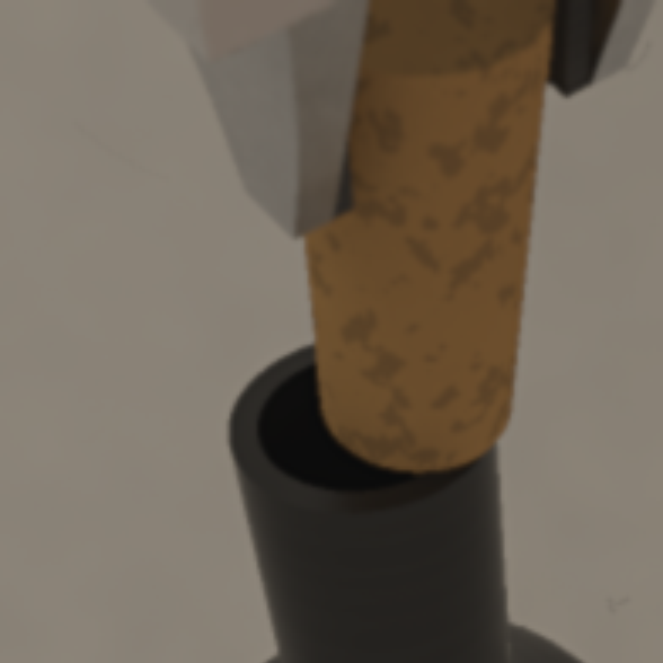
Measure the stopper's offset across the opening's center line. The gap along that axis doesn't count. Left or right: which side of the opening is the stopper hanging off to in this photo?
right

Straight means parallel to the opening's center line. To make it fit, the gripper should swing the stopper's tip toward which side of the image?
Right

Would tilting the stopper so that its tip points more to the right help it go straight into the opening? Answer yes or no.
yes

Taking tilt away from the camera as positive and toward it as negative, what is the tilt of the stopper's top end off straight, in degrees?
-5°

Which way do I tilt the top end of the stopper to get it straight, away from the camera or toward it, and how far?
Away from the camera, 5 degrees

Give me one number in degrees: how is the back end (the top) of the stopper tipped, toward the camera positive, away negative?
+5°
